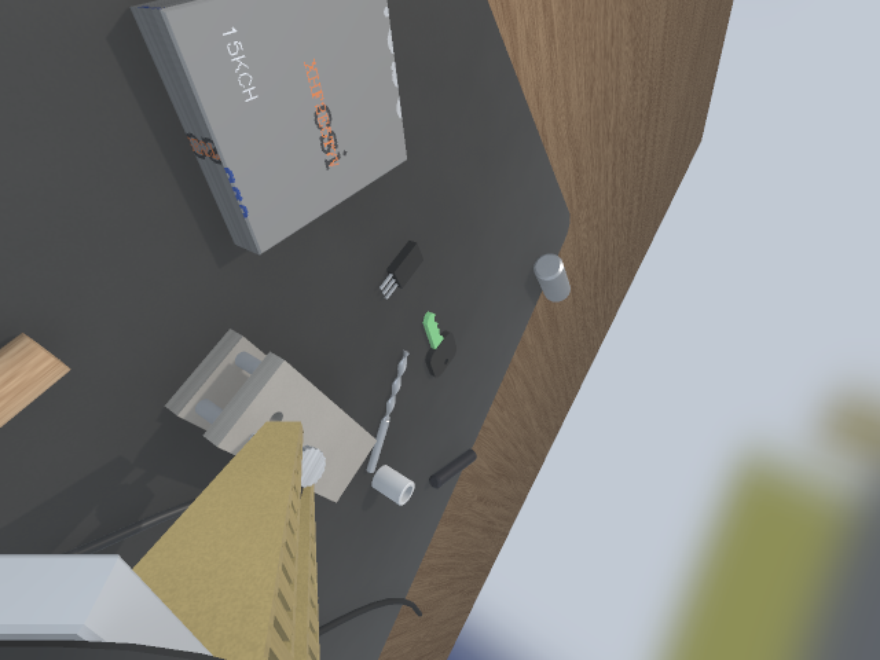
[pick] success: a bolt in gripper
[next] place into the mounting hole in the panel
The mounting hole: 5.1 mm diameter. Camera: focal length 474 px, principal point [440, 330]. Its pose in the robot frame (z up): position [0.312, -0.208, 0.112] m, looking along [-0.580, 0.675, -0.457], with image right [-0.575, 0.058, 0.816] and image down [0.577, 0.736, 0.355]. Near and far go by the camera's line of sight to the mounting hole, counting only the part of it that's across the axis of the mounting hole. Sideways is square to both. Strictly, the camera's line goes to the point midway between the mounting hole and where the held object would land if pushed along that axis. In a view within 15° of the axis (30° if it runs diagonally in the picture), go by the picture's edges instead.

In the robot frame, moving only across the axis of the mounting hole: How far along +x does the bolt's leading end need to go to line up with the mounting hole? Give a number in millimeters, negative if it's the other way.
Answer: -8.1

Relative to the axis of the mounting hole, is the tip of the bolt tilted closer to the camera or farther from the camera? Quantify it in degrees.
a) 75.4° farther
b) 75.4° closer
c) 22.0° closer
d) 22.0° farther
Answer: d

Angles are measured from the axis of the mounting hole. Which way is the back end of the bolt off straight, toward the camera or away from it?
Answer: Toward the camera, by 22.0°.

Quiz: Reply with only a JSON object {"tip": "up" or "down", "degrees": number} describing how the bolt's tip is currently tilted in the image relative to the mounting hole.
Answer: {"tip": "down", "degrees": 4.0}

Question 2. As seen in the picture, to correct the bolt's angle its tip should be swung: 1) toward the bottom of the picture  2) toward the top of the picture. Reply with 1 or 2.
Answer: 2

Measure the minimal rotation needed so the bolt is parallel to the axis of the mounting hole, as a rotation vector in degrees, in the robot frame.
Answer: [-22, -2, 0]

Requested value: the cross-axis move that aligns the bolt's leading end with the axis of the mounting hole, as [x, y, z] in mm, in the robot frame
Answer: [-8.1, 0.7, 0.0]

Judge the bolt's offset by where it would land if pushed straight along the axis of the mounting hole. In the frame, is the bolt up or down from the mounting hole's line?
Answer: It's down from the line in the frame.

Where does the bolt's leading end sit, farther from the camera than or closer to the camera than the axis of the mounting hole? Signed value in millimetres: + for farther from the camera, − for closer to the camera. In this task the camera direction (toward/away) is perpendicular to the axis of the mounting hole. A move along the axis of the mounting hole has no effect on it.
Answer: -3.0

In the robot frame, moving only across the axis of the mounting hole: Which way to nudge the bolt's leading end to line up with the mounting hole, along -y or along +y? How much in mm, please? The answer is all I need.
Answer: +y, 0.7 mm

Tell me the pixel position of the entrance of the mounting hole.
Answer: [276, 419]

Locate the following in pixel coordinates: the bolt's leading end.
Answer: [255, 438]

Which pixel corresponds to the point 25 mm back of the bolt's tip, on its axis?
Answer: [298, 462]

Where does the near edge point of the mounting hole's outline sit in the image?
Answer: [271, 416]

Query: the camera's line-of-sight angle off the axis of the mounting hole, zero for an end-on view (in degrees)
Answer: 51.3°

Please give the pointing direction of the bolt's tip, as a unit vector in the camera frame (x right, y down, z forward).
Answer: [-0.71, -0.07, 0.70]

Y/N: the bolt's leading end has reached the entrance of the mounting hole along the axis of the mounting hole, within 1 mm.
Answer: yes

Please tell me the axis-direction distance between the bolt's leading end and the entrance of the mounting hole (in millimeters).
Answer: 0.8 mm

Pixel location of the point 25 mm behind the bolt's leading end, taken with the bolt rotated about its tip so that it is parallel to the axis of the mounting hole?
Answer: [316, 482]
